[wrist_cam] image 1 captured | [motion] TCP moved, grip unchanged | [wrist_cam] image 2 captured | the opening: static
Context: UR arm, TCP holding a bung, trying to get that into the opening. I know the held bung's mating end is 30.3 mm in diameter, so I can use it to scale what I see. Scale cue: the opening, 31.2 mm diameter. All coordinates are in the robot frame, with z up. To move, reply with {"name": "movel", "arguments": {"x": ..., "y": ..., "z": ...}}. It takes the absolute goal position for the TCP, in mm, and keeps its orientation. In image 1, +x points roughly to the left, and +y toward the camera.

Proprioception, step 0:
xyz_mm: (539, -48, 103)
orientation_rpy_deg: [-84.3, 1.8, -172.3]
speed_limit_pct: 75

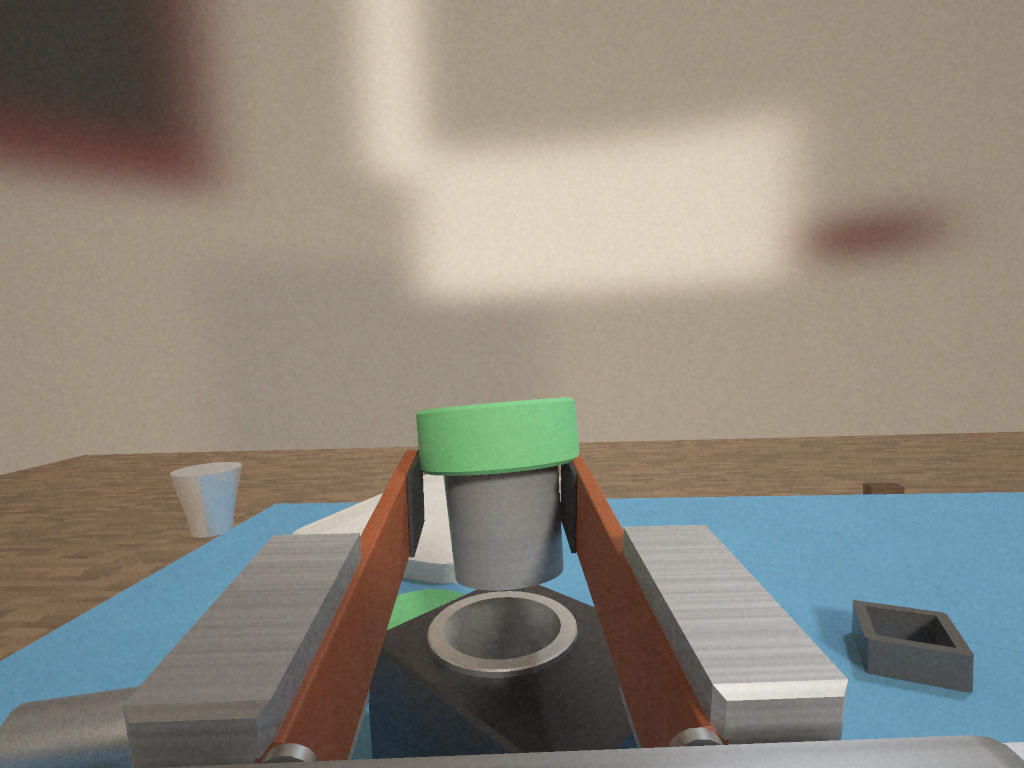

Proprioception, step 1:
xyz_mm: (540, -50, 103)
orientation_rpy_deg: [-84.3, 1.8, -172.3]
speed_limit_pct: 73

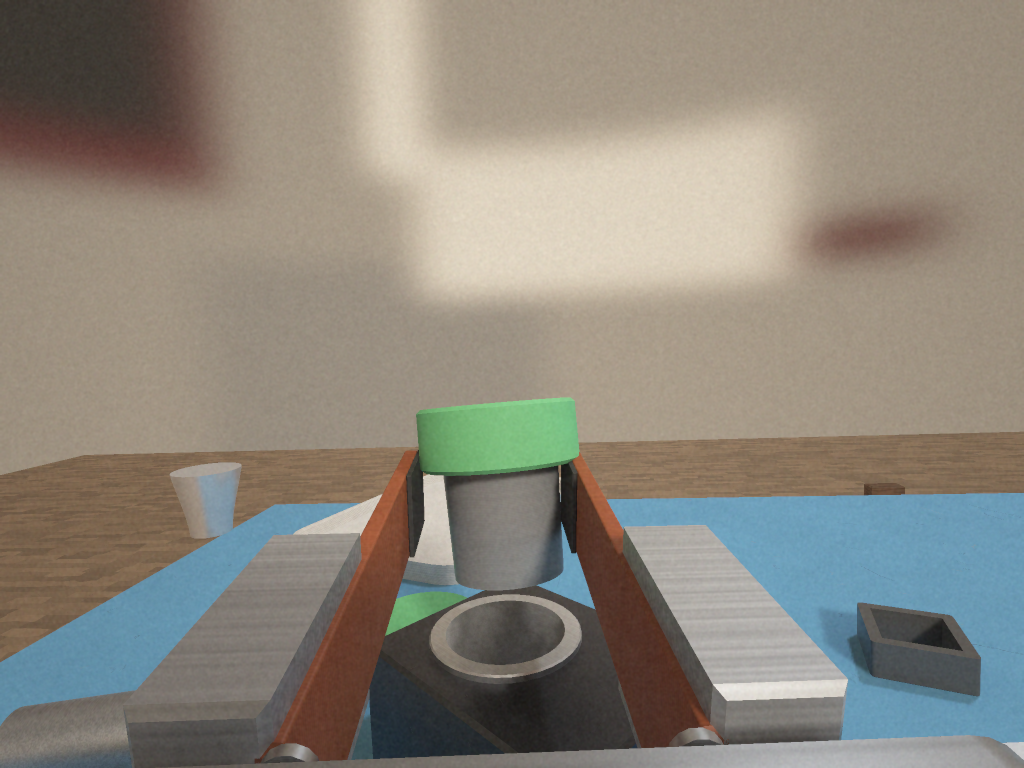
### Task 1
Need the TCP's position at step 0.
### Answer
(539, -48, 103)
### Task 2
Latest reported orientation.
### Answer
[-84.3, 1.8, -172.3]
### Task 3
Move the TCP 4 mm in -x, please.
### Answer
{"name": "movel", "arguments": {"x": 536, "y": -50, "z": 103}}
